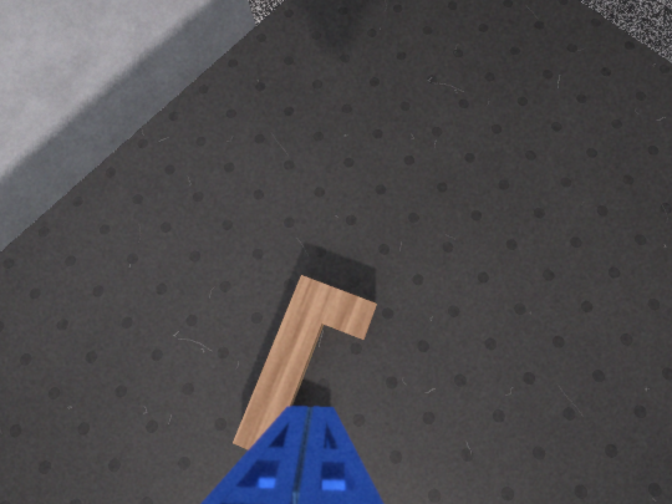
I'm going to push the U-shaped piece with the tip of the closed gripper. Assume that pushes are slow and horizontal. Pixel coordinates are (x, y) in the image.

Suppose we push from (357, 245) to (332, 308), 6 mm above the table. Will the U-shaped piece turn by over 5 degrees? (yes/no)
no
